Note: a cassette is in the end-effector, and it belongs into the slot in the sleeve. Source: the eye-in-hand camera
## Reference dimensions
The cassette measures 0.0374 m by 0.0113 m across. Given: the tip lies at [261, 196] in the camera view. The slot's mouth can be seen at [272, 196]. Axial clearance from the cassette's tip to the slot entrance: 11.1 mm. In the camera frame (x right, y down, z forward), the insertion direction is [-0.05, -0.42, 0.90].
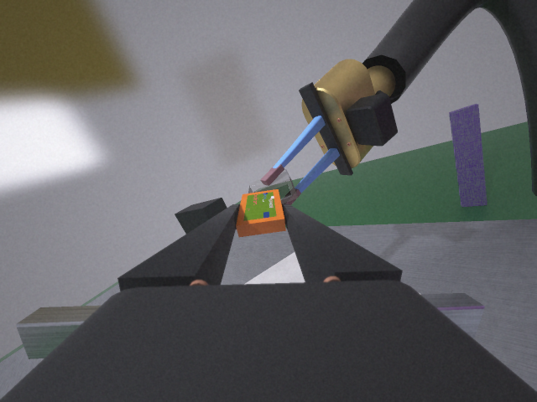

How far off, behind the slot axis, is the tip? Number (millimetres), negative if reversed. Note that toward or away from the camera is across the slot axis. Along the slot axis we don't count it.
-6.5

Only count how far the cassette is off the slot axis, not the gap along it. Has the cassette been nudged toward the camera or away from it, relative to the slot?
Toward it

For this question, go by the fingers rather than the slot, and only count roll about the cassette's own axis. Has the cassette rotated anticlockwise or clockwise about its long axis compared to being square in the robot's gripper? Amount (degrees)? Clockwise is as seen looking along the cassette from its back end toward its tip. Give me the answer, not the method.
9° anticlockwise

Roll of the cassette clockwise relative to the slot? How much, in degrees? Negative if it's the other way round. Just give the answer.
+14
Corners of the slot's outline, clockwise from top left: [254, 198], [287, 184], [291, 195], [258, 208]
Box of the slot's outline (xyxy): [254, 184, 291, 208]
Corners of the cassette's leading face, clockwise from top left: [242, 194], [278, 189], [279, 198], [244, 203]
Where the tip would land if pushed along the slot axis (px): [261, 192]
